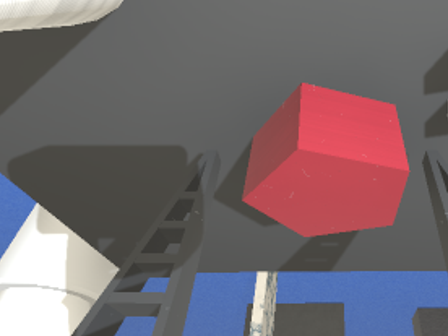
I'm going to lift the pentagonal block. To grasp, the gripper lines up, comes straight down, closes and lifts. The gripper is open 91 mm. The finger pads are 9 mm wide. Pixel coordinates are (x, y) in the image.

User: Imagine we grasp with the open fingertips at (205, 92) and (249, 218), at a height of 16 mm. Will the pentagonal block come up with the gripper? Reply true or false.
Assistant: false
